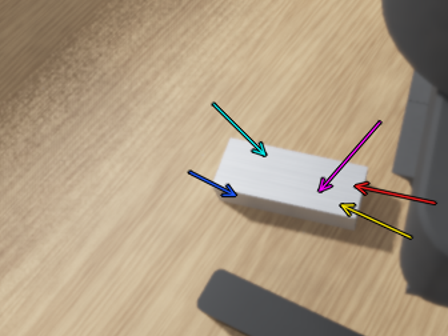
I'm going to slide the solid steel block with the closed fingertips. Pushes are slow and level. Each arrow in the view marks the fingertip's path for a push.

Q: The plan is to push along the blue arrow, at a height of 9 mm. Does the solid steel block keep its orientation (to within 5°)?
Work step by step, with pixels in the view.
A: The push goes from (189, 172) to (234, 195).
In the view, it goes mostly right.
The center of mass is at (292, 184).
The push's line passes below the center of mass.
Pushing right, below the center of mass, turns it counterclockwise.
Answer: No.
